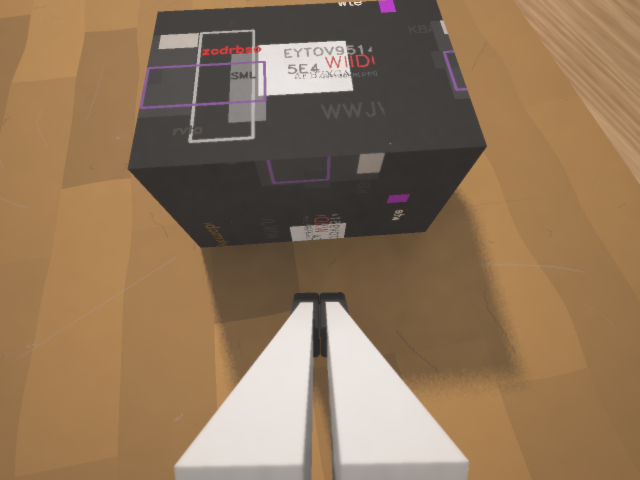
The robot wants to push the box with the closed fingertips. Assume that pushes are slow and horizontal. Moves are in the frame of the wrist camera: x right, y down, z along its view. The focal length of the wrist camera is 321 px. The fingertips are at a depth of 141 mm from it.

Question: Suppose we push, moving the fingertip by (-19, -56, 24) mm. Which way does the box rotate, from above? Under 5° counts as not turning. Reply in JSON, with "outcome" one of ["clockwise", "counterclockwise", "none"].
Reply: {"outcome": "clockwise"}
